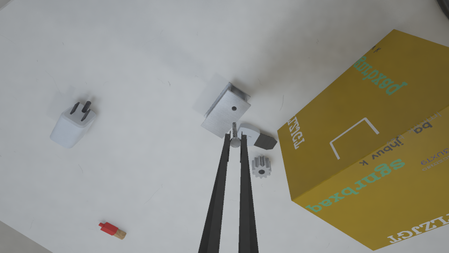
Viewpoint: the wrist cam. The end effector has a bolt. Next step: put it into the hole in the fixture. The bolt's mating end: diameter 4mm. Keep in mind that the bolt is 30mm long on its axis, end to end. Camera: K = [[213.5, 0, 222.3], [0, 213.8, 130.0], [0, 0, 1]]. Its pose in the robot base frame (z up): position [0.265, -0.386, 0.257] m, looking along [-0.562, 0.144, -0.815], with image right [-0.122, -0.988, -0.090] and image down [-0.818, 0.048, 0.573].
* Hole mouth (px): x=234, y=108
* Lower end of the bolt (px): x=234, y=123
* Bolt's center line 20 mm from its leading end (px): x=235, y=136
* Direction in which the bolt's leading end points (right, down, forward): [0.01, -0.57, 0.82]
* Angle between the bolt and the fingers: 5°
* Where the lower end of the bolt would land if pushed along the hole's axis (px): x=235, y=112
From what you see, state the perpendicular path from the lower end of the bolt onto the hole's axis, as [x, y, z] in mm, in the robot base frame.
[4.3, 0.8, 0.0]
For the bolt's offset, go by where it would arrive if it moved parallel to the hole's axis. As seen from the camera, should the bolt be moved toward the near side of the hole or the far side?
near
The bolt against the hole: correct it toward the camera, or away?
toward the camera
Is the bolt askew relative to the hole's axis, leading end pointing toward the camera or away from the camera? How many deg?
0°
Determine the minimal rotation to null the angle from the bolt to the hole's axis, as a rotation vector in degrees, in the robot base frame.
[-5, 0, 0]
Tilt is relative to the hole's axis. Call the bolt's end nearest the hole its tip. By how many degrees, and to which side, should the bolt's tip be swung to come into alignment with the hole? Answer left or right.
5 degrees, right
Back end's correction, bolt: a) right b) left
b
